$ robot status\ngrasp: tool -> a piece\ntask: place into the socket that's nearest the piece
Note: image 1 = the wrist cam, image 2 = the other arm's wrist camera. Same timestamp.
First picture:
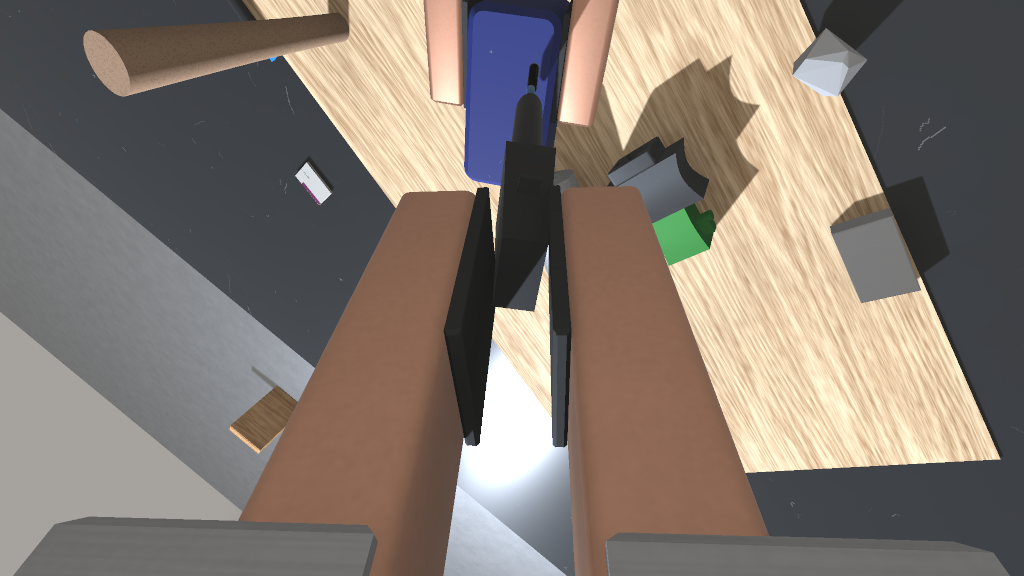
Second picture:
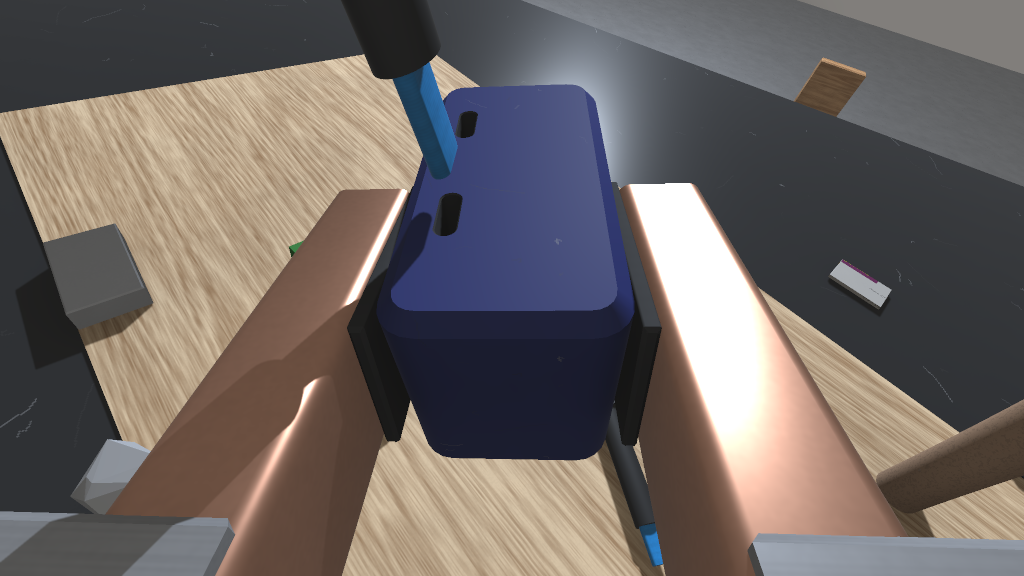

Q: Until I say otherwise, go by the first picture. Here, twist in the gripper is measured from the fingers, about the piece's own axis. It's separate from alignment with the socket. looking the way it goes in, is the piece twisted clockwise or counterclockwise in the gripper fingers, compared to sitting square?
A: clockwise

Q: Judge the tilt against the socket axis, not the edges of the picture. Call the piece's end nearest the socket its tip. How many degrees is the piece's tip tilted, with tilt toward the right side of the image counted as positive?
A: -10°

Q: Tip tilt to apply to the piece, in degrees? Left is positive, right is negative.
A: -10°

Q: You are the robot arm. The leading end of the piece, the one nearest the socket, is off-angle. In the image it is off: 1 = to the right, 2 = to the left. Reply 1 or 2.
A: 2

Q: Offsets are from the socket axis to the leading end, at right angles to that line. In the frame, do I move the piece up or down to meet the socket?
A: up

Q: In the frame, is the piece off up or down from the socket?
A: down

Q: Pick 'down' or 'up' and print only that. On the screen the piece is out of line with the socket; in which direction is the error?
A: down
